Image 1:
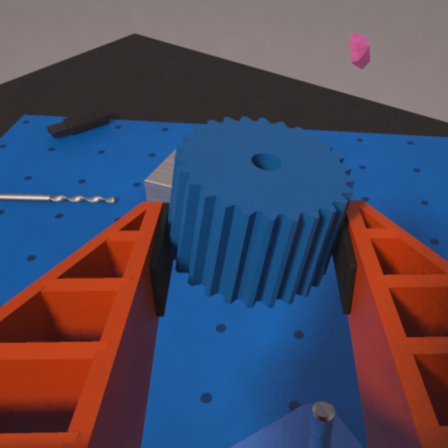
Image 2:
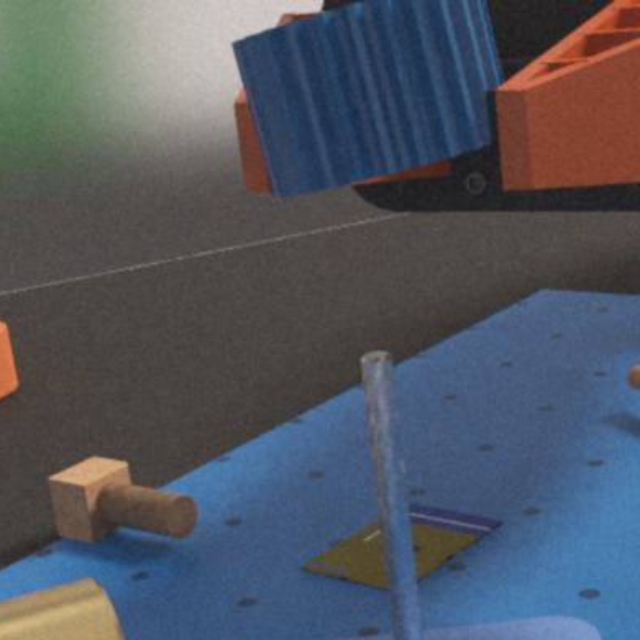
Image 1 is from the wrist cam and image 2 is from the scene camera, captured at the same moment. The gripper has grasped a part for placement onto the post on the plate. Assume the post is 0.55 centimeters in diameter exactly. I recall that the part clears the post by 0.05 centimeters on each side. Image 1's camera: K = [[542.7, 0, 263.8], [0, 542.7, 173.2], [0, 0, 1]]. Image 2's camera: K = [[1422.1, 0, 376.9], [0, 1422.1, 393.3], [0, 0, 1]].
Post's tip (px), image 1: (323, 409)
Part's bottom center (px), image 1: (248, 245)
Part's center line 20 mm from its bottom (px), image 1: (263, 174)
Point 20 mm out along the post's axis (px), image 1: (329, 355)
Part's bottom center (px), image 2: (394, 164)
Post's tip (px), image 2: (375, 354)
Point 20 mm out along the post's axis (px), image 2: (363, 242)
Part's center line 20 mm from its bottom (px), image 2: (359, 31)
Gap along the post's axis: 36 mm
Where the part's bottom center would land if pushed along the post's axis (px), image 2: (418, 394)
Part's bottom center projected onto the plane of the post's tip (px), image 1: (249, 348)
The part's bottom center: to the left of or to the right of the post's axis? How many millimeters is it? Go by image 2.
Right, 6 mm
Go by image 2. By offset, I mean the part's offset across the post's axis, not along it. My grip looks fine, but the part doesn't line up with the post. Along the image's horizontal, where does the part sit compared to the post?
To the right of it.
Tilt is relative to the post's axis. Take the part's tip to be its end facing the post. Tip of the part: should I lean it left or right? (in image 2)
Left.
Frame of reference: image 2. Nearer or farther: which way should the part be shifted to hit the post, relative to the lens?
Farther
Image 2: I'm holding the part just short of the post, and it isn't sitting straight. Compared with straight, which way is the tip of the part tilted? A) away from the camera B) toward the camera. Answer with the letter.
B
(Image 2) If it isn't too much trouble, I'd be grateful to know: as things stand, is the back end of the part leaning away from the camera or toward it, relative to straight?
Away
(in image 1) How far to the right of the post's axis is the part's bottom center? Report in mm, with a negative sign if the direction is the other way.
-19
